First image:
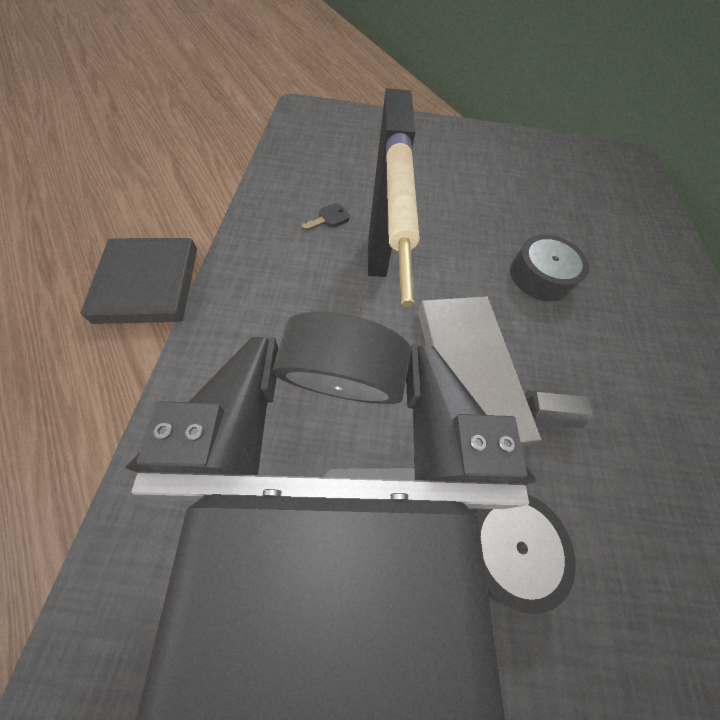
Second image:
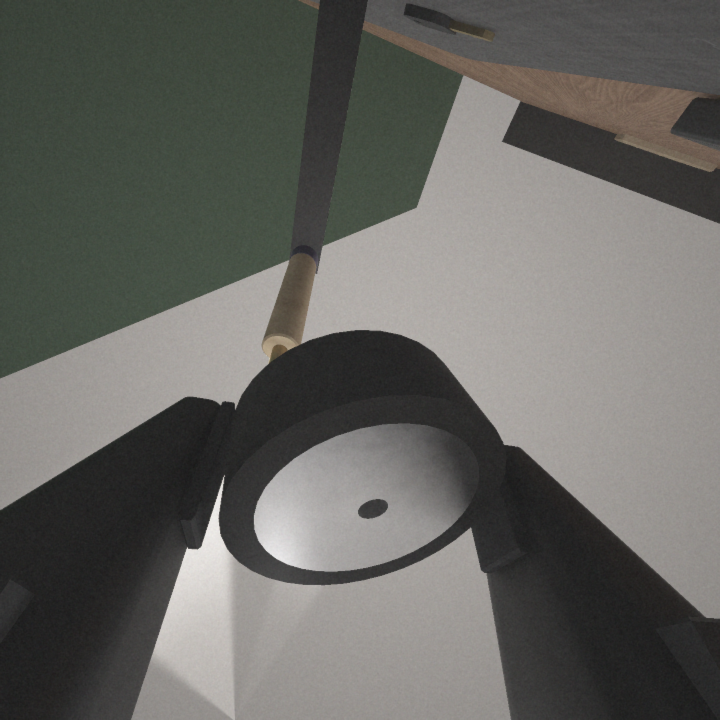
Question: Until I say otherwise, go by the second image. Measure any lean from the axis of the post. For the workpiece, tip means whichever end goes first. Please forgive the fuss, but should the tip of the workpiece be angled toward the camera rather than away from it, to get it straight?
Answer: Yes
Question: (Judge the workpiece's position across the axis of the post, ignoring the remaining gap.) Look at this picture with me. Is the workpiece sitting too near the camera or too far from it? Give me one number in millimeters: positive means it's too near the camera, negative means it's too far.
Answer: +14.3 mm
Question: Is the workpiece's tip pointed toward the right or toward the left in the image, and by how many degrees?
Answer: Toward the left, 10.1°
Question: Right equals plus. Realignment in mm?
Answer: -20.6 mm
